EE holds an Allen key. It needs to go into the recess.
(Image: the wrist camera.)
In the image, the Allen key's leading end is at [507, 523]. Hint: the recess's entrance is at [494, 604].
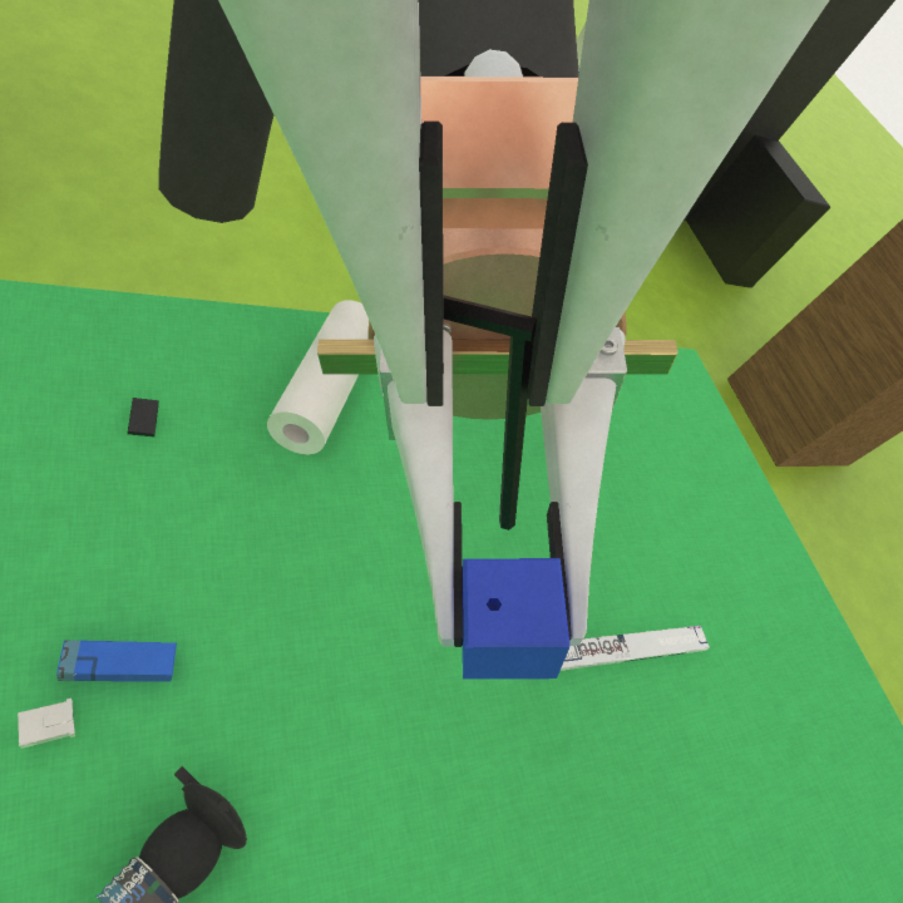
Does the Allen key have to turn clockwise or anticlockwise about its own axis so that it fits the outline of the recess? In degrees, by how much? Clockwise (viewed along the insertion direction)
22.0 degrees anticlockwise
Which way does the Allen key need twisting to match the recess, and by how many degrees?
Counterclockwise, 22.0°
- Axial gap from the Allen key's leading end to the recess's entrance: 35.1 mm
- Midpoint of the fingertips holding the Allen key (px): [485, 386]
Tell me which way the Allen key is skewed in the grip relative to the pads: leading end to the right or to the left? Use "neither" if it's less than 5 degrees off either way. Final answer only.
neither
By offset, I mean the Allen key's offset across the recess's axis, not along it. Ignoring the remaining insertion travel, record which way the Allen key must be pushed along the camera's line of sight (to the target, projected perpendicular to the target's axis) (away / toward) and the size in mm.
Toward, 1.4 mm
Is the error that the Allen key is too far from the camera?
Yes
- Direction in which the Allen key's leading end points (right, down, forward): [0.02, 0.59, 0.81]
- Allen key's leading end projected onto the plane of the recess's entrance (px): [496, 599]
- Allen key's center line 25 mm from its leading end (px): [513, 446]
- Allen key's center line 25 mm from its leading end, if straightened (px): [518, 446]
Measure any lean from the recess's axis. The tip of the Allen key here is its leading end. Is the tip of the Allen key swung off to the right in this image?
Yes.
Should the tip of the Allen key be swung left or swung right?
It should be swung left.
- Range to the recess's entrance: 16.0 cm
